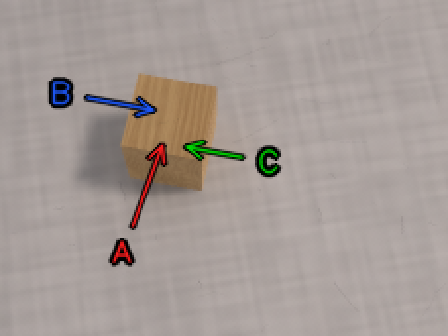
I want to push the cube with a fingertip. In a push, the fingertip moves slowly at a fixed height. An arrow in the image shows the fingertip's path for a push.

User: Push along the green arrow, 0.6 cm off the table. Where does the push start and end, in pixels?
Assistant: From (242, 157) to (186, 147)

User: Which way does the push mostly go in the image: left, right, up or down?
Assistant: left

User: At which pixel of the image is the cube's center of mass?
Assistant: (171, 134)

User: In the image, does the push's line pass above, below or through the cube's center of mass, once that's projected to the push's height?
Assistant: Through it

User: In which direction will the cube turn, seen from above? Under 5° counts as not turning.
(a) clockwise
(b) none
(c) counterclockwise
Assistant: b
